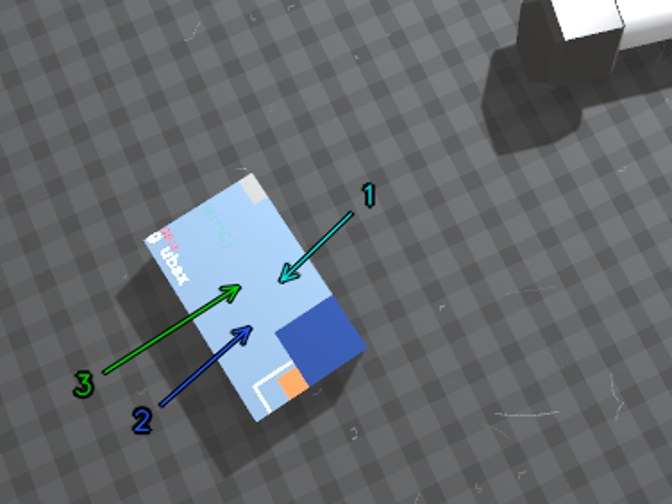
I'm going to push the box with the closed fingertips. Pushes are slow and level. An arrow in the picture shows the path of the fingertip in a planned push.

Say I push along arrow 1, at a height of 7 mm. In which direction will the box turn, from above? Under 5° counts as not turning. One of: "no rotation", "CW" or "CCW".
no rotation
